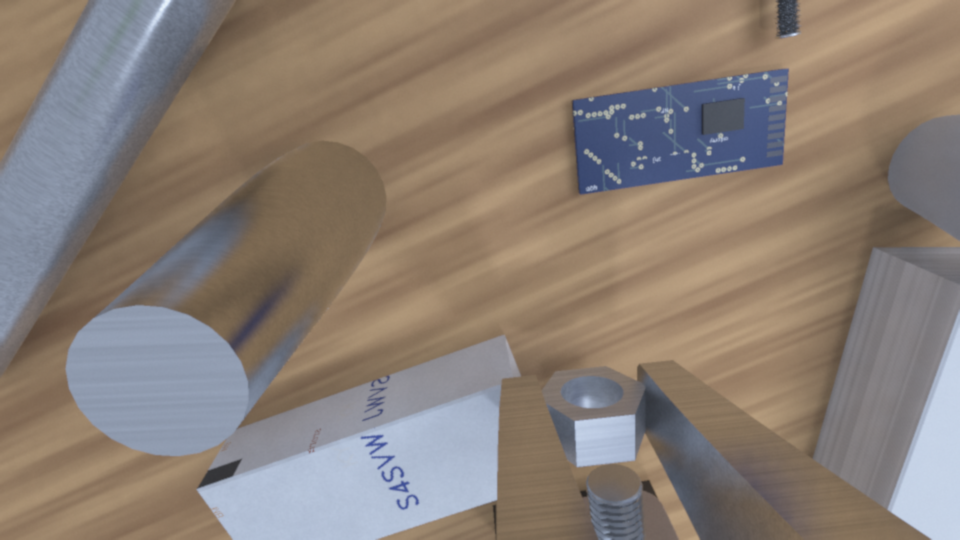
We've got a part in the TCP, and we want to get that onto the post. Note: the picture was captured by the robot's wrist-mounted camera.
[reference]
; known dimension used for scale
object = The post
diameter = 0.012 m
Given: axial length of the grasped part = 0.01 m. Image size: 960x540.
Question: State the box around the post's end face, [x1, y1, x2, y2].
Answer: [586, 462, 641, 502]
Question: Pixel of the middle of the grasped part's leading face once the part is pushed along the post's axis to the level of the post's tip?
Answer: (598, 483)
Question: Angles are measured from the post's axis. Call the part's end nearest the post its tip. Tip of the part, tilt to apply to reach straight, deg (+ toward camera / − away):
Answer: -4°
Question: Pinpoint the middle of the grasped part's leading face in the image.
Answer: (593, 435)
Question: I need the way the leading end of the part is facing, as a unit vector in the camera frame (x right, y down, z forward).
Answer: [0.09, 0.95, 0.30]
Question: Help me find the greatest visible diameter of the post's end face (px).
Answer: 55
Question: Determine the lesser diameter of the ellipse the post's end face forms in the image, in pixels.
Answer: 39
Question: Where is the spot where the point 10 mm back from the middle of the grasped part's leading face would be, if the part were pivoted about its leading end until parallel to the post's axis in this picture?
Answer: (589, 394)
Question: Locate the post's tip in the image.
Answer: (613, 481)
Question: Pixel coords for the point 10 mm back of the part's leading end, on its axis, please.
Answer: (591, 392)
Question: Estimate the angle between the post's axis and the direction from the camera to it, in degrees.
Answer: 47
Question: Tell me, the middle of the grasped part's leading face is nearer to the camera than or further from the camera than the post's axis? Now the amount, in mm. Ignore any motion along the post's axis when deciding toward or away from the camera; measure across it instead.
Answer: 0.5 mm nearer
